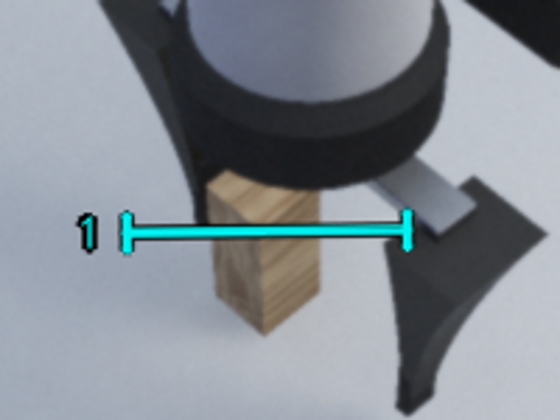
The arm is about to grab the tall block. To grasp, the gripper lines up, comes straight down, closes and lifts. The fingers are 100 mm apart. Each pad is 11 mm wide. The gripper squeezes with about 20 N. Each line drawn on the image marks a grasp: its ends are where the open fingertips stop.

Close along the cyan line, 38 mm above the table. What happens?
It's held firmly, and lifts cleanly.
